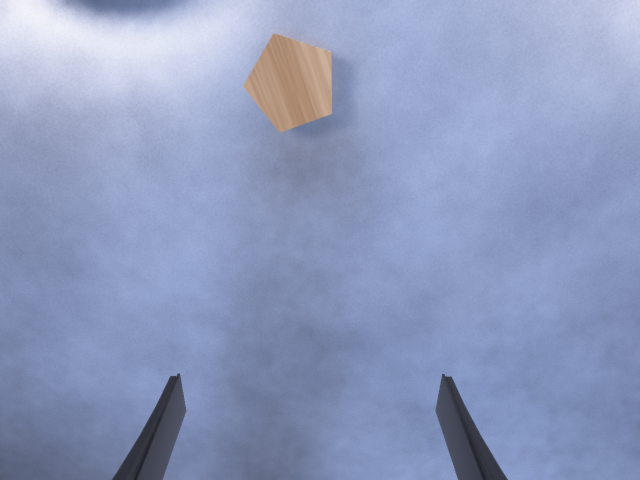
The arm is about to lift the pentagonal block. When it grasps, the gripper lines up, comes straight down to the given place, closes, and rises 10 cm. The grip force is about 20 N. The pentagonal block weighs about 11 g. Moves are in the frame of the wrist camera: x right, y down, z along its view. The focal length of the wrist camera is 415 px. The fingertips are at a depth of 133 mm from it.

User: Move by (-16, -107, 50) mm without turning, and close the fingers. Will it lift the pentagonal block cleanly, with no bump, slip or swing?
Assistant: Yes

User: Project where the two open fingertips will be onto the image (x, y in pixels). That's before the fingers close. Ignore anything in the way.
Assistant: (184, 107) and (369, 109)
